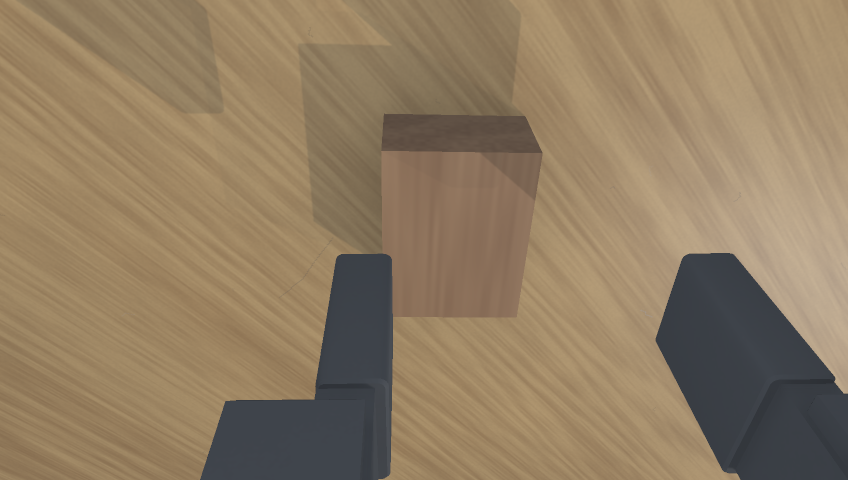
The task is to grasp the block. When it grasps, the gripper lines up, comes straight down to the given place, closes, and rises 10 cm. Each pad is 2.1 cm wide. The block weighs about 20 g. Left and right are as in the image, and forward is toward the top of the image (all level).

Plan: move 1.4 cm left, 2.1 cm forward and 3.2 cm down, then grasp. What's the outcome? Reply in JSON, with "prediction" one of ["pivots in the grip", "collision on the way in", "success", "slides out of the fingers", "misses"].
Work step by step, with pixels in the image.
Open fingertips: [327, 138] and [572, 139]
Their height above the table: 1.1 cm
Way in: clear.
The fingers overlap it by 1.0 cm from their tips.
Width at the pads: 3.4 cm
Once gripped, the pads press on it head-on.
Weight: about 20 g
Center of mass: [452, 219], 1.9 cm horizontally from the middle of where it's gripped
The pads can hold that.
Answer: {"prediction": "success"}

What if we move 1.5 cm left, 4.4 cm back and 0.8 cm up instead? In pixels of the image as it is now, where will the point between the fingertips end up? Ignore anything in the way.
[455, 470]

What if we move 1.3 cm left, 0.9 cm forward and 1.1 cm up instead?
[472, 299]

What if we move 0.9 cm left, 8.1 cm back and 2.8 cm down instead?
[459, 441]

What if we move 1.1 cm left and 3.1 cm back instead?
[471, 403]

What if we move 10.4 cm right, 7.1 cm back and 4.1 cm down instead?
[796, 379]

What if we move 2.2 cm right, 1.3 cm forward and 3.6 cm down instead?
[599, 160]
